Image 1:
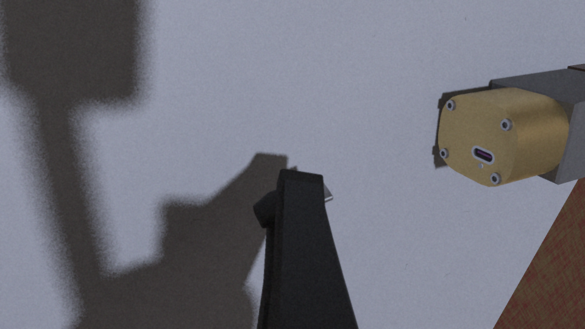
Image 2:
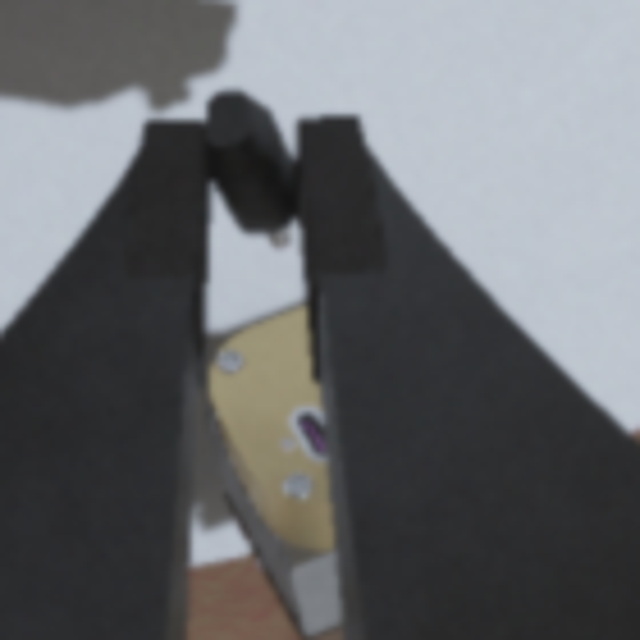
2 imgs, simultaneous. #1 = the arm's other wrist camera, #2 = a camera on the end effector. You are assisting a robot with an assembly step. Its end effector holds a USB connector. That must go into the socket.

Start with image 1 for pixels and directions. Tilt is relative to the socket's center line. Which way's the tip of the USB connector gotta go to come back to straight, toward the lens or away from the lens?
Away
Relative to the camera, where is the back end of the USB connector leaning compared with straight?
Away from the camera
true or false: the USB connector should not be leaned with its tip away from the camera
false
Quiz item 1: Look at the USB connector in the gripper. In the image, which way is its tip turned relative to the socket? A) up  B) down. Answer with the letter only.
A
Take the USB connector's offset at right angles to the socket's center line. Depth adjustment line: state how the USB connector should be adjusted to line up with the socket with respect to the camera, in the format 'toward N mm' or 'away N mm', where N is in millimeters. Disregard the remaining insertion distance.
toward 1 mm
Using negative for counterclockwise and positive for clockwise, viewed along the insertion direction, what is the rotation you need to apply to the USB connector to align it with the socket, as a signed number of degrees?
-22°
